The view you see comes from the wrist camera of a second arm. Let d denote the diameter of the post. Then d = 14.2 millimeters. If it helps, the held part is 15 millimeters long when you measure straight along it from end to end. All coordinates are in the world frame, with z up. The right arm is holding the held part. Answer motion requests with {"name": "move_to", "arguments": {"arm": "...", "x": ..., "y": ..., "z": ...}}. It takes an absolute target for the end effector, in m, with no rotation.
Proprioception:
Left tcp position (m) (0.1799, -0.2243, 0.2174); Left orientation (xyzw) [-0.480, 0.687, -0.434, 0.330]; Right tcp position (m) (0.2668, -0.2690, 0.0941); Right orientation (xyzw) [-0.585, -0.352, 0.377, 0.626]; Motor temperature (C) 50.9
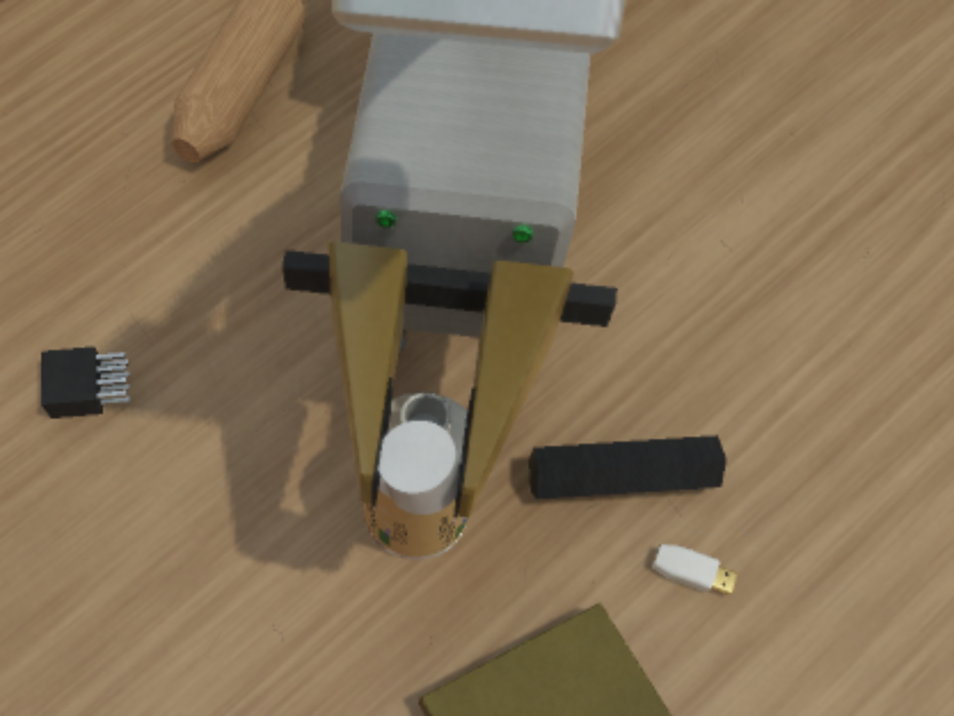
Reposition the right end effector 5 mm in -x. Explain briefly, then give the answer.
Now at (0.2668, -0.2690, 0.0941)
Move by (-0.0050, 0.0000, 0.0000)
x: 0.2668 - 0.0050 = 0.2618
y: -0.2690 + 0.0000 = -0.2690
z: 0.0941 + 0.0000 = 0.0941
Answer: {"name": "move_to", "arguments": {"arm": "right", "x": 0.2618, "y": -0.2690, "z": 0.0941}}
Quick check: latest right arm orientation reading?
[-0.585, -0.352, 0.377, 0.626]
